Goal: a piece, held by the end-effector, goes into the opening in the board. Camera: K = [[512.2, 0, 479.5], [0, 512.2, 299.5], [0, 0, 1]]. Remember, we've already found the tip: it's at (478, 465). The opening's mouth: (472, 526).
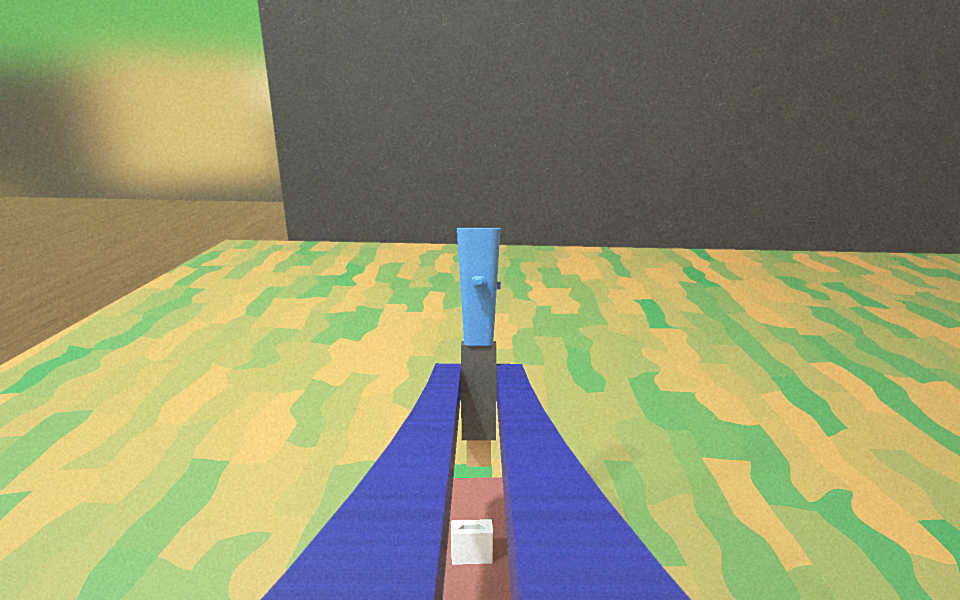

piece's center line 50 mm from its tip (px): (478, 284)
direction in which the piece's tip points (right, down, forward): [0.00, 0.99, 0.15]
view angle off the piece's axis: 63.6°
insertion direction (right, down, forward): [-0.01, 0.98, 0.22]
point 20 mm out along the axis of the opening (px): (472, 457)
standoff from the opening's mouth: 13.2 mm
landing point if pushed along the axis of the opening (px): (478, 508)

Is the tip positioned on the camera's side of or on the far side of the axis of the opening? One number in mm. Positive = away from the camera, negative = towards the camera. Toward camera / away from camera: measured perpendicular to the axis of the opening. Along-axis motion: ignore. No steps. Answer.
7.9

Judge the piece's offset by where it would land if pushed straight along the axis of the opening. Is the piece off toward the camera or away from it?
away

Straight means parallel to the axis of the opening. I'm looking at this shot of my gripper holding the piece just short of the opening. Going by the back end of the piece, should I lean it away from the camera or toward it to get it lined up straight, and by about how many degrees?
Toward the camera, 4.2°

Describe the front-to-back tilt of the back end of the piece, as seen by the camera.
Leaning away from the camera

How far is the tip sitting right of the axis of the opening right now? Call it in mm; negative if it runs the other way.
1.7

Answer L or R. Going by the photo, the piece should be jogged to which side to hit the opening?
L

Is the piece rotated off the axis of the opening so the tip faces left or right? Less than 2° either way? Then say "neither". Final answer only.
neither

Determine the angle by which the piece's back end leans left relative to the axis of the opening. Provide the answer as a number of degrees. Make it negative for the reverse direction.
0.4
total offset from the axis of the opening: 8.1 mm
